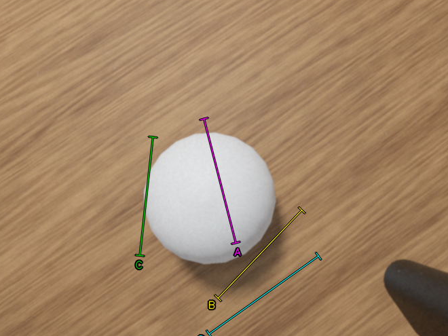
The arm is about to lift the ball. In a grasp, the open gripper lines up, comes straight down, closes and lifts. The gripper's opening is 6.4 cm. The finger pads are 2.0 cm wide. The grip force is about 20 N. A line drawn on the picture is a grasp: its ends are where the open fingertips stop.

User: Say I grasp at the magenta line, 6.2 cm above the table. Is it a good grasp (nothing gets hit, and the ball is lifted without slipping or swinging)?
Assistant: No
